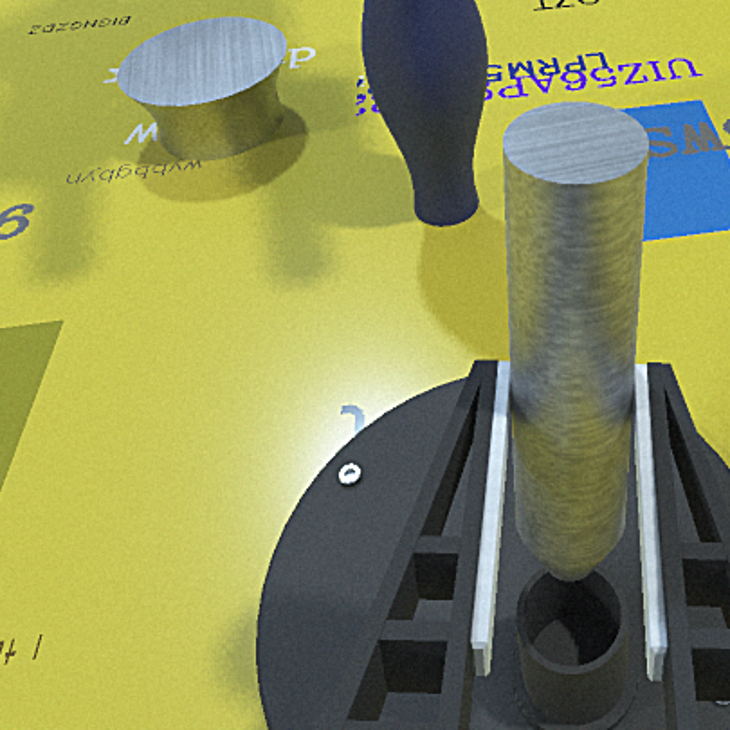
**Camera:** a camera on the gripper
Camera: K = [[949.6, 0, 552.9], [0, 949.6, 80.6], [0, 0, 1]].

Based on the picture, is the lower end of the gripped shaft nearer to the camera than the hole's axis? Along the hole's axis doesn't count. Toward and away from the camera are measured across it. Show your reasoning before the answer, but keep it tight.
Tip at [569, 554], hole at [572, 613]
Gap along the axis ≈ 23.7 mm
Pushed straight in, it lands at [574, 629]
Its miss has a component of 15.5 px nearer to the camera
Scale that way ≈ 5.89 px/mm
Offset = 15.5 / 5.89 = 2.6 mm
So: yes
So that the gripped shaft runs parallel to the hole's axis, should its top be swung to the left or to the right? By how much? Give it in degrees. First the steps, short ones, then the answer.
Tip at [569, 554]
50 mm back along its center line: [572, 326]
If it were straight, that would be at [557, 343]
The difference has a component of 16.7 px to the right
At about 7.58 px/mm, that's 16.7 / 7.58 = 2.2 mm
Its top leans asin(2.2 / 50) = 3° that way, so its tip points to the left
So: left, 3°
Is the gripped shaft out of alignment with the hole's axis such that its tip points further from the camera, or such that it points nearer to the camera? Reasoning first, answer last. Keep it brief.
If it were straight, the gripped shaft would be seen about 29° from end-on
It's seen about 33° from end-on
Its top leans 33 - 29 = 4° further from the camera, so its tip points nearer to the camera
So: nearer
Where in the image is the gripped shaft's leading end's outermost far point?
[568, 528]
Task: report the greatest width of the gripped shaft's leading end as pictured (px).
56 px
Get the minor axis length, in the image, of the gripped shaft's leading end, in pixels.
52 px
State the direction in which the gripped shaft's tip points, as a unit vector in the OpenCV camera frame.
[0.00, 0.86, 0.51]
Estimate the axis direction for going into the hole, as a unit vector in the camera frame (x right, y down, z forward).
[0.04, 0.83, 0.56]
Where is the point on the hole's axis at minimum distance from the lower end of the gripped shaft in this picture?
[567, 538]
